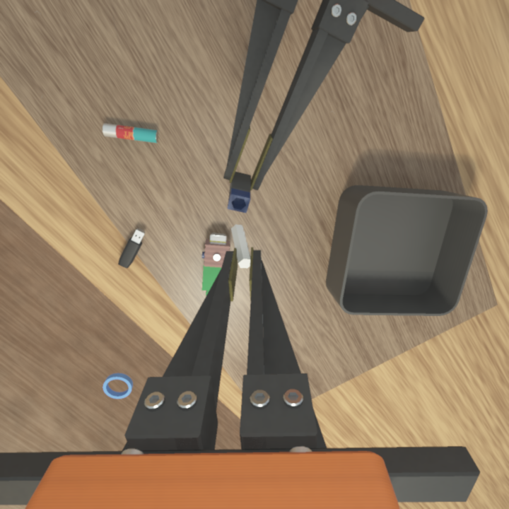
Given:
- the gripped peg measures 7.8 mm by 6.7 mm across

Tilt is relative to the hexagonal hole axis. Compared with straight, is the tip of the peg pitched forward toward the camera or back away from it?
The tip is pitched forward toward the camera.
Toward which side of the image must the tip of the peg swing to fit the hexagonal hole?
Right
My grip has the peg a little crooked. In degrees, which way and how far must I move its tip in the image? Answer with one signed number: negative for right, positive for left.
-11.4°
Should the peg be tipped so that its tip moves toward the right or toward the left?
Its tip should move toward the right.
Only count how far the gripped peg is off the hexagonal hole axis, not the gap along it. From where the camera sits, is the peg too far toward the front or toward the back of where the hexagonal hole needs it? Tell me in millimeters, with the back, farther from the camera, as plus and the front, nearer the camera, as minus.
+10 mm
